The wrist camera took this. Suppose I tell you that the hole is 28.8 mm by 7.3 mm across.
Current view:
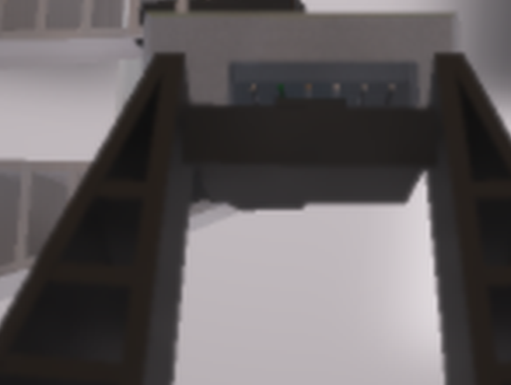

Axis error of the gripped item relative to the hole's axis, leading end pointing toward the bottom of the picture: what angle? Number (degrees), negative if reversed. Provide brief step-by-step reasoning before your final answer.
Leading end at [310, 182]
20 mm back along its center line: [309, 153]
If it were straight, that would be at [310, 155]
The difference has a component of 1.4 px toward the top of the picture
At about 7.67 px/mm, that's 1.4 / 7.67 = 0.2 mm
Its back end leans asin(0.2 / 20) = 1° that way, so its leading end points toward the bottom of the picture
Answer: 1

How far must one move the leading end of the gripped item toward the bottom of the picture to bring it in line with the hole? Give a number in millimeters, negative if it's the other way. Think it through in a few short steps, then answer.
Leading end at [310, 182], hole at [323, 84]
Gap along the axis ≈ 0.2 mm
Pushed straight in, it lands at [310, 183]
Its miss has a component of 98.7 px toward the bottom of the picture
Scale that way ≈ 6.54 px/mm
Offset = 98.7 / 6.54 = 15.1 mm
Answer: -15.1

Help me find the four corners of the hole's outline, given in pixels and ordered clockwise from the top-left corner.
[227, 60], [418, 60], [419, 106], [226, 107]

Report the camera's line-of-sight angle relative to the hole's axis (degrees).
16 degrees

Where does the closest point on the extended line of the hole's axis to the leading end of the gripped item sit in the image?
[323, 83]
